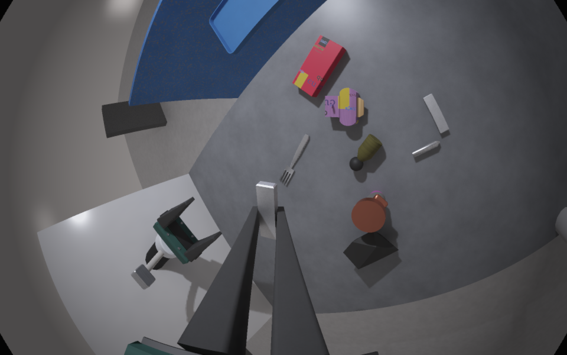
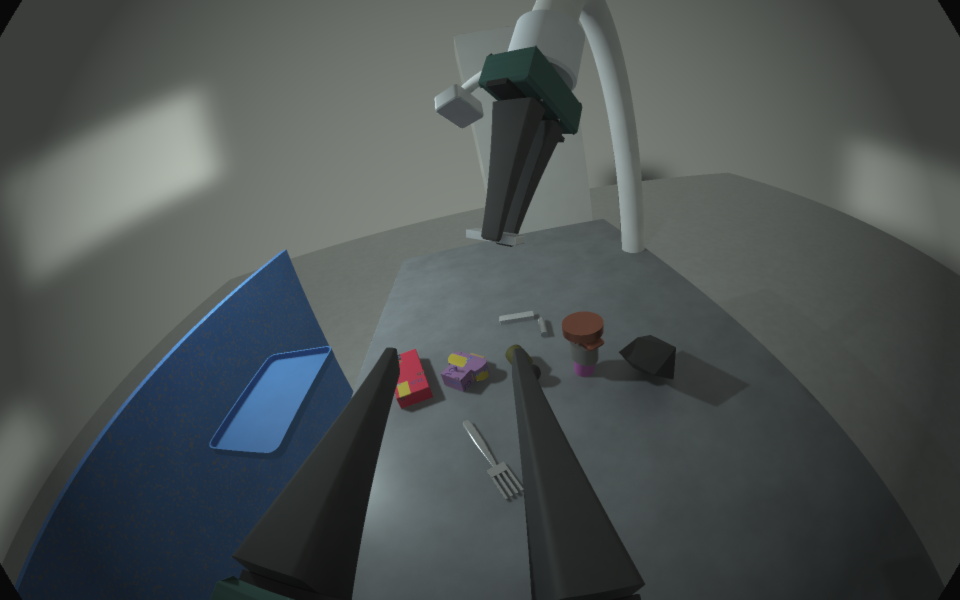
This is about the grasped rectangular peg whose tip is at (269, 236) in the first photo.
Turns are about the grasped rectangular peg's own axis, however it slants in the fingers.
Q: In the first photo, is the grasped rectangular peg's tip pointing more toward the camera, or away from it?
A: Away
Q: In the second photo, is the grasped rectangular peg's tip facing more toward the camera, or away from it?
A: Toward
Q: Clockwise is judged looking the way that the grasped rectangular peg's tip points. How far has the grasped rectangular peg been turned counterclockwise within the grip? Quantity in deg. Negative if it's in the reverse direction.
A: -20
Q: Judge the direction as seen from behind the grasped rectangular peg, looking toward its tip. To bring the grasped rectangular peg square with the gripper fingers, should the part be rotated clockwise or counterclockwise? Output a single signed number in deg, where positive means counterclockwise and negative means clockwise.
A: +20
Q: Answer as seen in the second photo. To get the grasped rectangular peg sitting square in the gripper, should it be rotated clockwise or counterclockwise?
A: Clockwise
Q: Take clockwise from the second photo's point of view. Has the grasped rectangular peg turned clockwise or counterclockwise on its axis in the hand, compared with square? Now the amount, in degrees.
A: Counterclockwise, 20°
